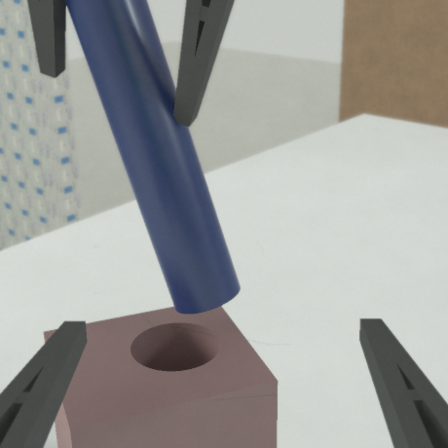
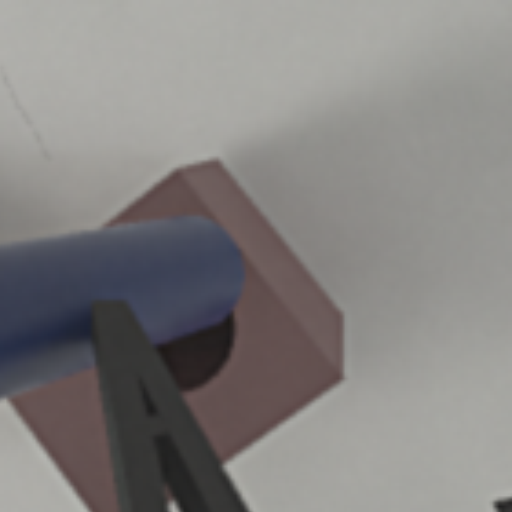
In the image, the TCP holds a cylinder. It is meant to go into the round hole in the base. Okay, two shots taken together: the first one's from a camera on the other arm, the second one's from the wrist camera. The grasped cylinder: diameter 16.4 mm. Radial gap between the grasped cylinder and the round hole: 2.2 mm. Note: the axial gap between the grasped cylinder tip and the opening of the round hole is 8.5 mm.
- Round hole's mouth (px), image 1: [175, 345]
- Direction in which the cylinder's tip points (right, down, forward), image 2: [0.55, -0.01, 0.83]
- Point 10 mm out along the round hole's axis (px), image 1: [173, 307]
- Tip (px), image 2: [190, 271]

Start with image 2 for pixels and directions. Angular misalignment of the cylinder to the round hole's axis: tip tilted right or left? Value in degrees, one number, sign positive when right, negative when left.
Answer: 17

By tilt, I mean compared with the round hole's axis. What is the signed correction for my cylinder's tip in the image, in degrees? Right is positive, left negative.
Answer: -17°
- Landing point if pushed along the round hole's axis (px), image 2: [197, 264]
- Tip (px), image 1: [207, 297]

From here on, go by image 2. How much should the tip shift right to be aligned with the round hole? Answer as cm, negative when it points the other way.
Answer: -0.5

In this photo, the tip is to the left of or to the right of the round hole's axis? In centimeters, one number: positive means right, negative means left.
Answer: 0.5
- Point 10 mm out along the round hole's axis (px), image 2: [156, 337]

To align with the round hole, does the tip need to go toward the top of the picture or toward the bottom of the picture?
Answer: Down
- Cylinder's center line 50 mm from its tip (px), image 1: [138, 94]
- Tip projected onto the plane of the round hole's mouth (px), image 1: [208, 328]
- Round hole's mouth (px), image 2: [166, 326]
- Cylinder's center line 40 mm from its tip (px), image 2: [50, 307]
